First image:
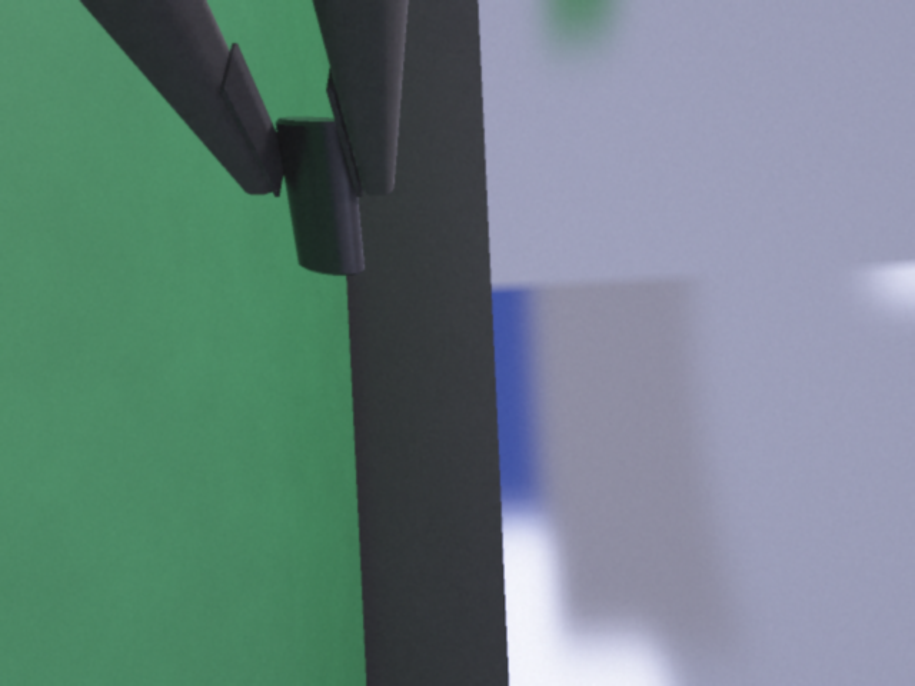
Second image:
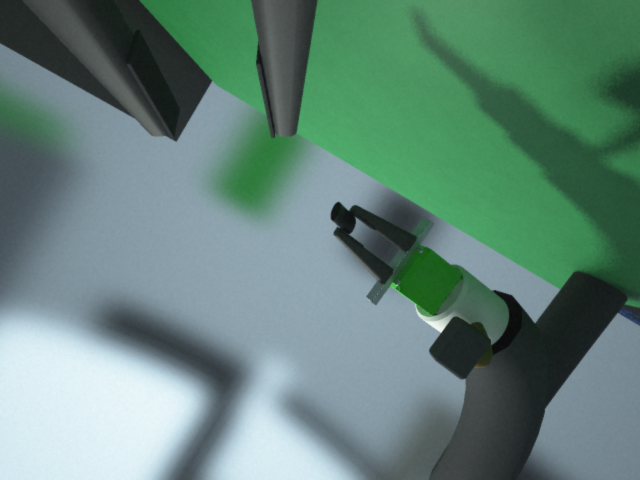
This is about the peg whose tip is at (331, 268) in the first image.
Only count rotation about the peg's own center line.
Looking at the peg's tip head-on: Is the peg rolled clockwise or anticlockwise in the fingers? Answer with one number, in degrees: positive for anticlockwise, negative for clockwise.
22
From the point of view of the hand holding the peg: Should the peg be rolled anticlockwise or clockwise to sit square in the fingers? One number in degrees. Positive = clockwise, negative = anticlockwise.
-22
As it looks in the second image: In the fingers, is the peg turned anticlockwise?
Yes
